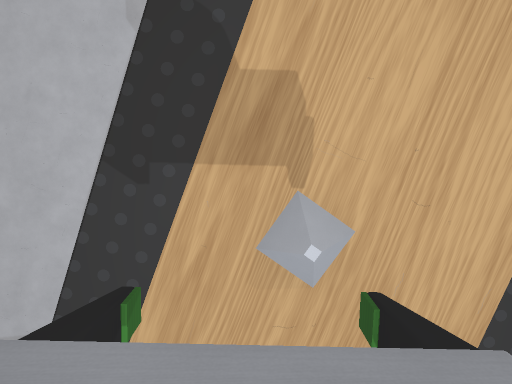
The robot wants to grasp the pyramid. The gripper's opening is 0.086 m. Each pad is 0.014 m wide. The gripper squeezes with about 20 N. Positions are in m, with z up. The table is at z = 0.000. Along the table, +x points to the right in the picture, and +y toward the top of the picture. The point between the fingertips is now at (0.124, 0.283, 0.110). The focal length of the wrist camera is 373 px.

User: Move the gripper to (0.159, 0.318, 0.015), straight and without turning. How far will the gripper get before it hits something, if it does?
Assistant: All the way

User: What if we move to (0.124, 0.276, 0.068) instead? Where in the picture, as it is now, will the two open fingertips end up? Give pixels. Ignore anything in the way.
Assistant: (167, 283) and (335, 287)

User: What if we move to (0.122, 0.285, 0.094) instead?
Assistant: (146, 284) and (344, 289)

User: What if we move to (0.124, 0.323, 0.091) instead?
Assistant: (150, 197) and (349, 201)

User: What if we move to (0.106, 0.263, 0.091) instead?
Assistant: (117, 329) and (307, 333)

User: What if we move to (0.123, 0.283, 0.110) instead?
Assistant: (140, 304) and (358, 308)

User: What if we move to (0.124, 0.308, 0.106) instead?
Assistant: (142, 240) and (358, 245)
